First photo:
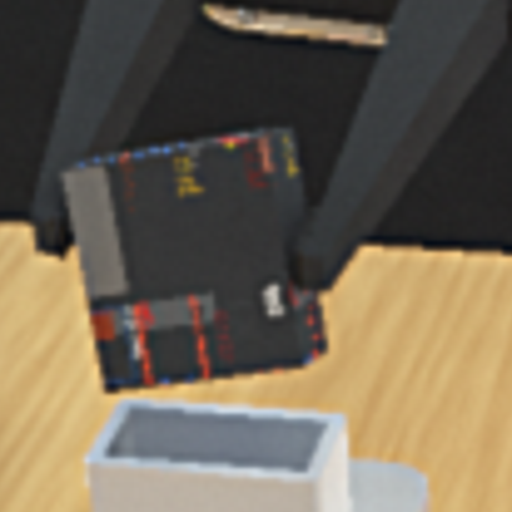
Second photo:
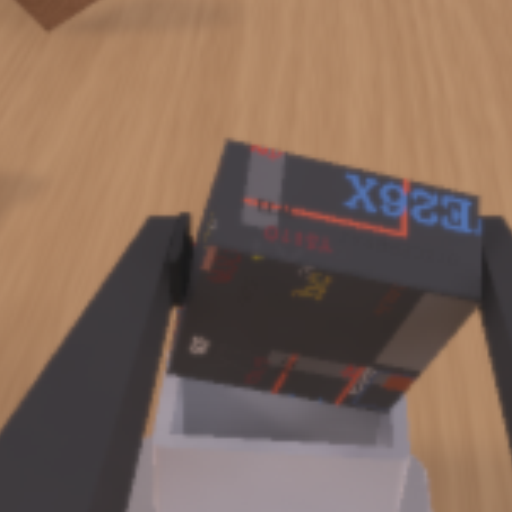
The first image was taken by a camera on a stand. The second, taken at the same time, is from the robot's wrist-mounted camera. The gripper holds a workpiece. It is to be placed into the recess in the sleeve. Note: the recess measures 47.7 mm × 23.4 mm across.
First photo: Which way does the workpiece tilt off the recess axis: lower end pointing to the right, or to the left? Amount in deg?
right, 5.6 degrees
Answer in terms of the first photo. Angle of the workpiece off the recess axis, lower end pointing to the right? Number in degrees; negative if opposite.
5.6
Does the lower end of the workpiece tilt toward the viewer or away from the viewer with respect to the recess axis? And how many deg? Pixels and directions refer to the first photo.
toward, 21.2 degrees
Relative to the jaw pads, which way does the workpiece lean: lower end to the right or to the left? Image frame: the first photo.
right
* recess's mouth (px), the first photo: (216, 438)
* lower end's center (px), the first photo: (217, 373)
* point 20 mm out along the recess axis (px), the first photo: (210, 360)
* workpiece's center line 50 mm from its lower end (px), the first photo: (177, 148)
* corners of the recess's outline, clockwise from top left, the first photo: (131, 405), (330, 420), (306, 472), (102, 456)
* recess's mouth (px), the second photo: (284, 400)
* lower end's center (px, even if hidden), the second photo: (283, 347)
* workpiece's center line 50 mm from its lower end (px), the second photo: (353, 219)
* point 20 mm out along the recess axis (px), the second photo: (289, 335)
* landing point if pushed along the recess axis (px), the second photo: (279, 401)
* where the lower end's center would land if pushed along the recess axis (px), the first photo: (221, 437)
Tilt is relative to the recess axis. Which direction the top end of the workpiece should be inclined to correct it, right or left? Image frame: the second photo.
It should be inclined to the left.
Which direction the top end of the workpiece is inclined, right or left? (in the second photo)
It is inclined to the right.
